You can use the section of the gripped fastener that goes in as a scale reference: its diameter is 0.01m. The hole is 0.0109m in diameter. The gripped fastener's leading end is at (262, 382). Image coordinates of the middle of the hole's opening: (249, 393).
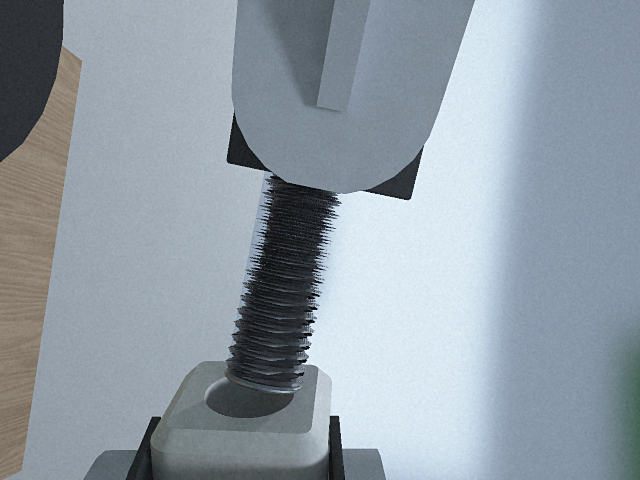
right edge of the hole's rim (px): (294, 391)
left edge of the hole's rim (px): (204, 395)
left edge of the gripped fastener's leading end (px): (223, 374)
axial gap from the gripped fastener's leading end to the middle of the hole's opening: 1.6 mm
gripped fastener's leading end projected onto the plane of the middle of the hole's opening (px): (262, 393)
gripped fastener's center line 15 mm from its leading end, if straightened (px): (260, 264)
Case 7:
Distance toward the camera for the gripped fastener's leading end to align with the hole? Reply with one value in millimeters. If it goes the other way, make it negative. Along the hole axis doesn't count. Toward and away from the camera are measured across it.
-0.2
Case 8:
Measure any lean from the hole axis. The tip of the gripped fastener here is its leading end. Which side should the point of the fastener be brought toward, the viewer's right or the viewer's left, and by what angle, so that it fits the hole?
The viewer's right, 13°
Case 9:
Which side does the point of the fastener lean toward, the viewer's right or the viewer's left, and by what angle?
The viewer's left, 13°
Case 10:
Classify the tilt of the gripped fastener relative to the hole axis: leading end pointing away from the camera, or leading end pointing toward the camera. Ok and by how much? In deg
14° toward
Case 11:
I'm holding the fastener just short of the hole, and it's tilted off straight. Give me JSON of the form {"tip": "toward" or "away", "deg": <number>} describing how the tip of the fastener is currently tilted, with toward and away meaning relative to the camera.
{"tip": "toward", "deg": 14}
